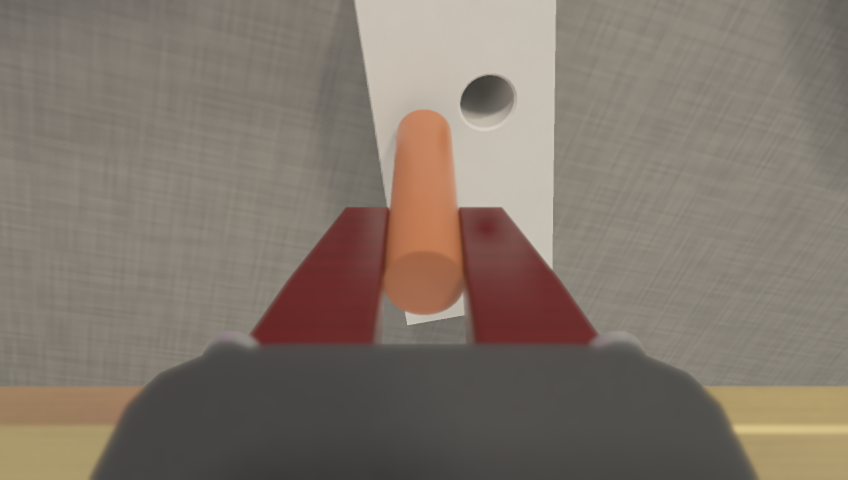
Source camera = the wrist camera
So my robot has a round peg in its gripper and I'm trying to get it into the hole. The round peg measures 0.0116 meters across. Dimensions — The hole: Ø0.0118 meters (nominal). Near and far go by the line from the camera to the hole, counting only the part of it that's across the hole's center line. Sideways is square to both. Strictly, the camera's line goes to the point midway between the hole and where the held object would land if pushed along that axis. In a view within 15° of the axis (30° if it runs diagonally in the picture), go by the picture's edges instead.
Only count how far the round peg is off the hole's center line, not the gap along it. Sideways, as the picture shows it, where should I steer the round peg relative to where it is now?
Further right

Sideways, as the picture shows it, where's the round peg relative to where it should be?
Too far left

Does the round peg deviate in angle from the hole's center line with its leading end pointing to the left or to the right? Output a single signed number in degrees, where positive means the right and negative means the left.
7.4
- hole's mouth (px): (487, 102)
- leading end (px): (423, 135)
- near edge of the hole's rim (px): (477, 79)
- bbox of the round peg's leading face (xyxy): [396, 109, 451, 160]
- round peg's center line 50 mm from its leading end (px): (423, 279)
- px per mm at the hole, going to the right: 4.8
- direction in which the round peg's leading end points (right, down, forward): [0.00, -0.55, 0.83]
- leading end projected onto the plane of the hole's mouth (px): (421, 129)
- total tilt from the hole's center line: 8.2°
